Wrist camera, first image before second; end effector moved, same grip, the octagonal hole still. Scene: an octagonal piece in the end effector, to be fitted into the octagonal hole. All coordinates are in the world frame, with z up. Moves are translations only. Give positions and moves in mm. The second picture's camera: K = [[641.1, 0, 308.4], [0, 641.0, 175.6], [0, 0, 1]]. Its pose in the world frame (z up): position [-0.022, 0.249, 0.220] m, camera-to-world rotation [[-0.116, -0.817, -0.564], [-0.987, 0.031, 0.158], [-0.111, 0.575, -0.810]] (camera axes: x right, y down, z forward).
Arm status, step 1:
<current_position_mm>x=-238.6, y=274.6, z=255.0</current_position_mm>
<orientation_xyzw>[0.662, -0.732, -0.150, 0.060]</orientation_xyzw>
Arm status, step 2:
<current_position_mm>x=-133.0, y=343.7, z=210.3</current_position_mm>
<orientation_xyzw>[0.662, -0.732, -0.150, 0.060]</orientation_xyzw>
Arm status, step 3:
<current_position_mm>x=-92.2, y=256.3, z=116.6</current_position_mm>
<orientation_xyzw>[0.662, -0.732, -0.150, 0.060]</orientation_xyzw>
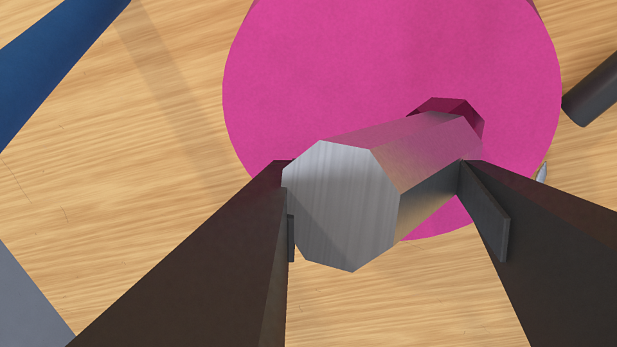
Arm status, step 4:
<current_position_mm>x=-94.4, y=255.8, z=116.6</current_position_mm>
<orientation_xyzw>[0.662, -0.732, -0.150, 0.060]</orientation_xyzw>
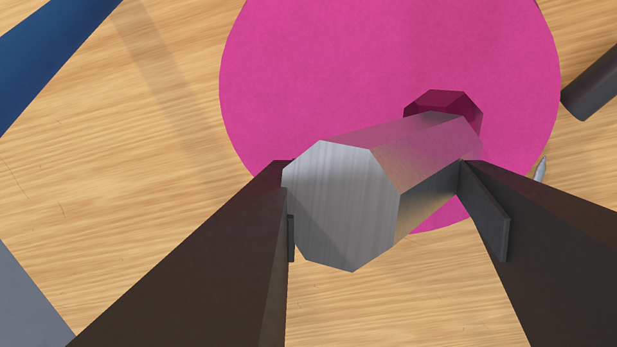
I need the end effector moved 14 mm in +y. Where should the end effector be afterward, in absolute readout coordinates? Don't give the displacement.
x=-94.4, y=269.8, z=116.6
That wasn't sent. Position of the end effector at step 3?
x=-92.2, y=256.3, z=116.6
